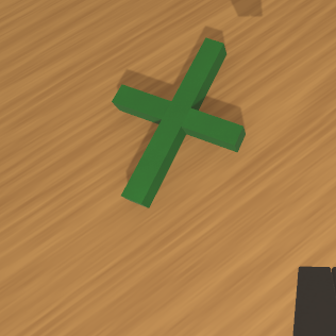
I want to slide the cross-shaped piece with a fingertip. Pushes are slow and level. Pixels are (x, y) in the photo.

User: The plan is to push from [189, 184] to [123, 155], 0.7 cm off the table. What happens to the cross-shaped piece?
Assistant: It slides, and turns clockwise by about 35° (seen from above).
